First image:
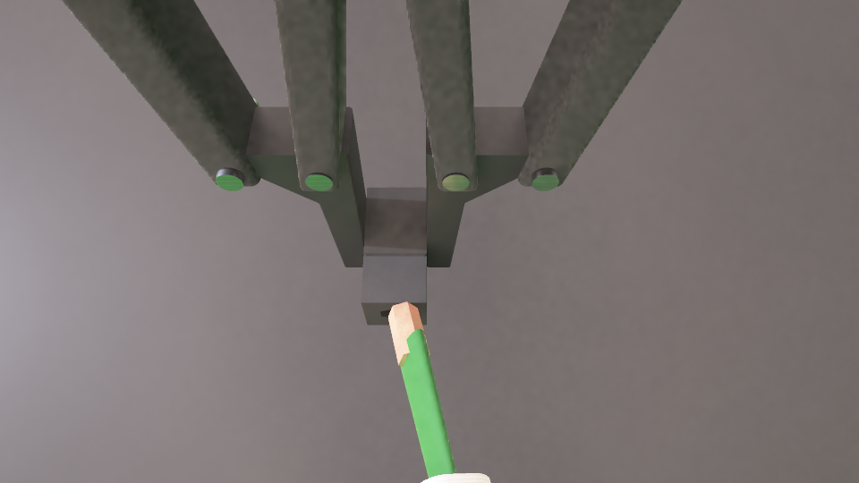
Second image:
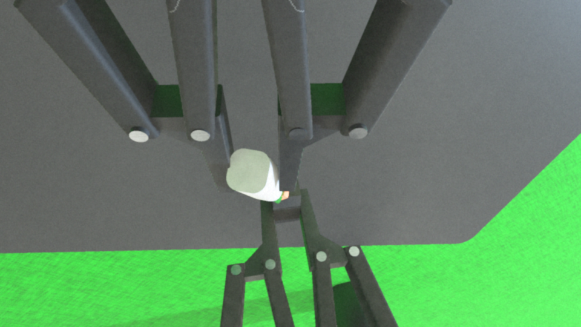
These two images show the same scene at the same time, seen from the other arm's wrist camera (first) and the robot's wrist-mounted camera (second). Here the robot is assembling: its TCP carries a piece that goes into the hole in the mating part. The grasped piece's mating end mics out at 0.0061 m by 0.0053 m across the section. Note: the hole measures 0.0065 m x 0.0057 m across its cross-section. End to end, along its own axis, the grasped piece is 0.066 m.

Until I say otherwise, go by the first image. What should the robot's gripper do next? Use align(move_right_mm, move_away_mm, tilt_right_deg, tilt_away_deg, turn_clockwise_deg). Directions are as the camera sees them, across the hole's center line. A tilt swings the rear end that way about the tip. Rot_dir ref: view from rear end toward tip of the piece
align(-1.4, 5.5, -11, 22, -22)
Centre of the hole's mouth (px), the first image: [395, 314]
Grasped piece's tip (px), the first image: [402, 311]
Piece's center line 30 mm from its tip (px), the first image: [436, 448]
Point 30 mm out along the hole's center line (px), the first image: [391, 468]
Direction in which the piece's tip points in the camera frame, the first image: [-0.21, -0.66, 0.72]
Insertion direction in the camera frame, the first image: [0.00, -0.90, 0.44]
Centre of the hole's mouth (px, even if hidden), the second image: [284, 184]
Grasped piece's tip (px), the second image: [282, 193]
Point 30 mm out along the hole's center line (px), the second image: [285, 145]
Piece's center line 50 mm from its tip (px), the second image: [259, 178]
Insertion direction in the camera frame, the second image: [-0.02, 0.55, 0.84]
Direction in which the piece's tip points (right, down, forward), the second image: [0.13, 0.17, 0.98]
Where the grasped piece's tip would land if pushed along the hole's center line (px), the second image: [282, 194]
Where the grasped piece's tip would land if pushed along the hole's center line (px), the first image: [402, 305]
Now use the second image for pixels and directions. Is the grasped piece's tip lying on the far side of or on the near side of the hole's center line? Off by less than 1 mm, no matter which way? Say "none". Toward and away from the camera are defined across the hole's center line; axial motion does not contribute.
Near side
